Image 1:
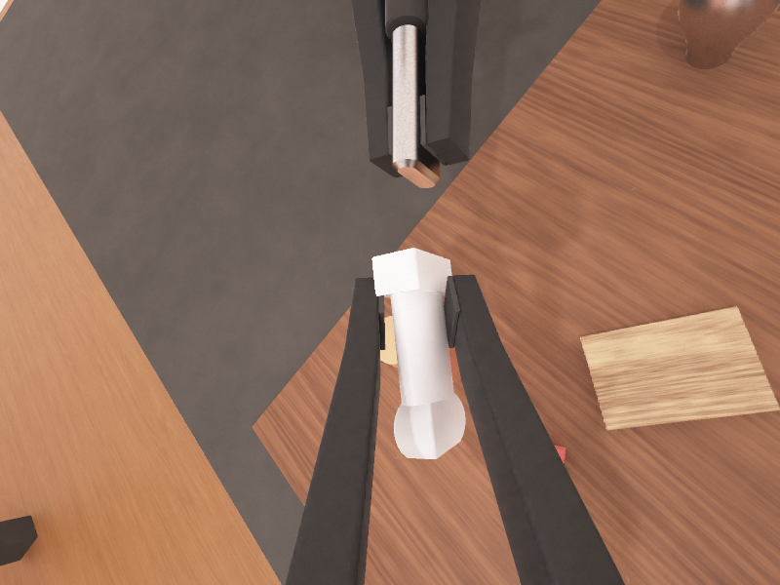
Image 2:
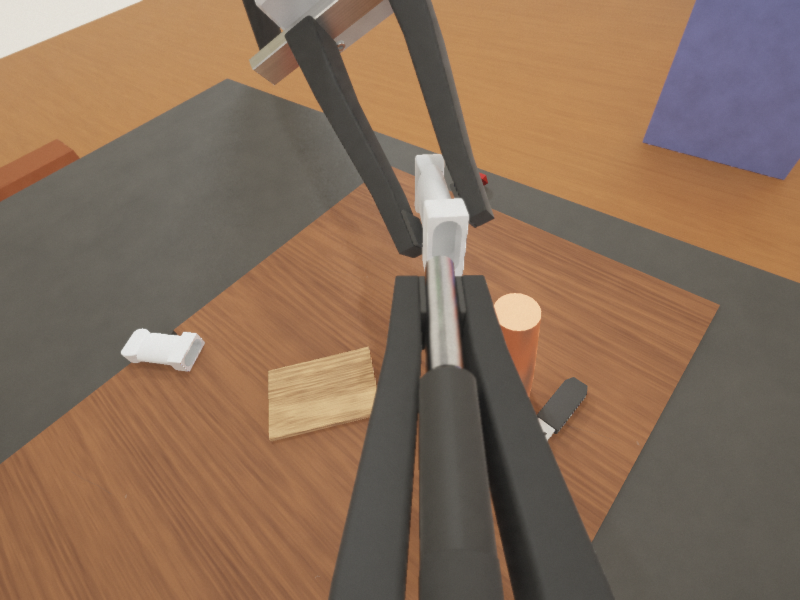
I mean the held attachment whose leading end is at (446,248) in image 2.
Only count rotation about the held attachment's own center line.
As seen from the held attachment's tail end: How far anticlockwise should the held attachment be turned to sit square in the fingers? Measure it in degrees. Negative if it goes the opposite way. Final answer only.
-31.1
